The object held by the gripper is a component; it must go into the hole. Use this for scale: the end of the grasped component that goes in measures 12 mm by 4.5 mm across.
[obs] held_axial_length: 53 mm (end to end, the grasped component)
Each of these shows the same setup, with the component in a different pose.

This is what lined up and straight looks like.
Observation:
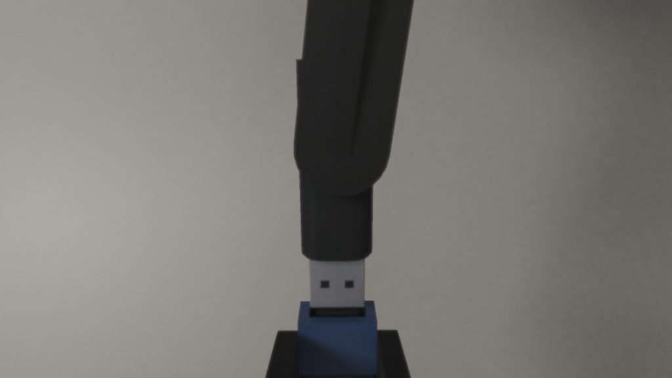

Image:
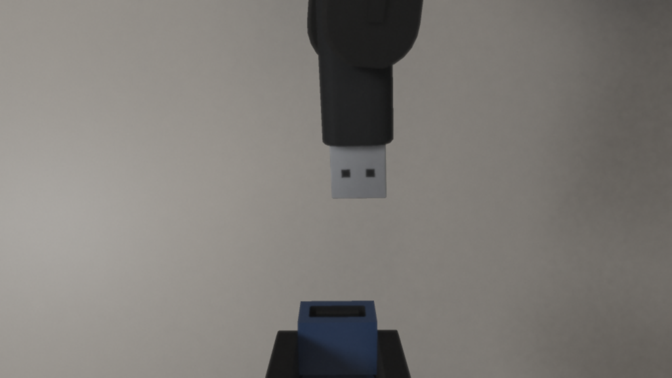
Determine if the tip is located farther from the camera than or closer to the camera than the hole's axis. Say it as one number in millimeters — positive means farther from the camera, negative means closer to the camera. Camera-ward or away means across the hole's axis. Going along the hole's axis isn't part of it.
+5.7
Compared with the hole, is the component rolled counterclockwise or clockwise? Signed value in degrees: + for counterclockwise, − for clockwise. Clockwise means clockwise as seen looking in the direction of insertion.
-6

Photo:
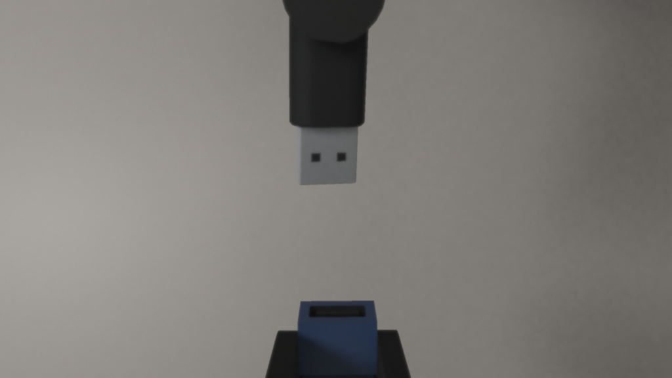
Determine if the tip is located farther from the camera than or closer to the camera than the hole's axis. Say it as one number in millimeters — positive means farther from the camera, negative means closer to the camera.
+0.1
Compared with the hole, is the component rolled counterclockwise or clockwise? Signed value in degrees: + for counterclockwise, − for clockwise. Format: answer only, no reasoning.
+13

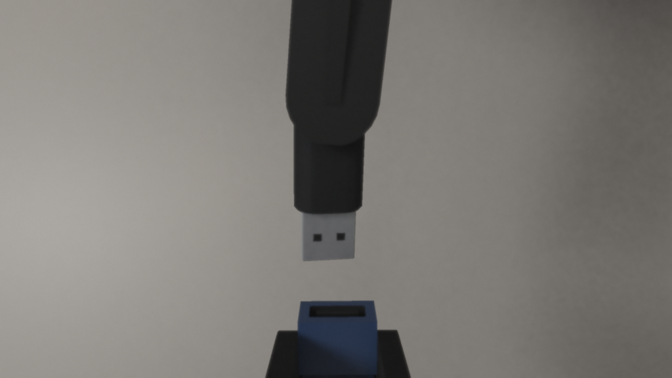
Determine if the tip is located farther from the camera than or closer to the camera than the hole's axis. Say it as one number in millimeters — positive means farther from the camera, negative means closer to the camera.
+6.0
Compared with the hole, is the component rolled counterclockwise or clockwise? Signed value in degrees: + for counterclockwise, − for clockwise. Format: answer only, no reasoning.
+10

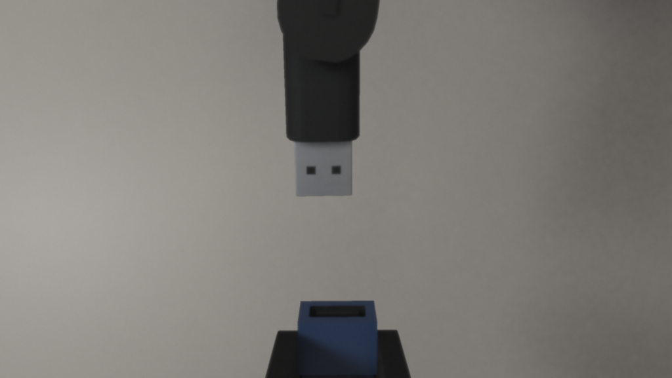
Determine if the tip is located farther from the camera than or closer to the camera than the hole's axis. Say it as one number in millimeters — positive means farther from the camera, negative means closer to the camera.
+3.1
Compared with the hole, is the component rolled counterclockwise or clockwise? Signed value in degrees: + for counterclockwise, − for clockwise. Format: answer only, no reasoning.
+2

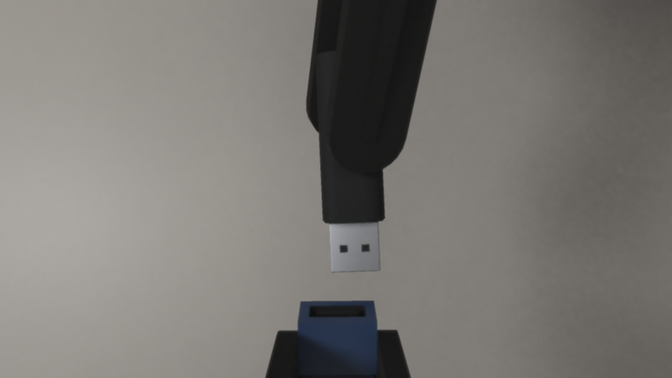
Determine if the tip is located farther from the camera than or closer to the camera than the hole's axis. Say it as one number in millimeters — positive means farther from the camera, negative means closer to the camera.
+11.7
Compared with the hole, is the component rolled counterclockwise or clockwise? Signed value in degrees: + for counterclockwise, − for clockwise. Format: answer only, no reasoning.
-4
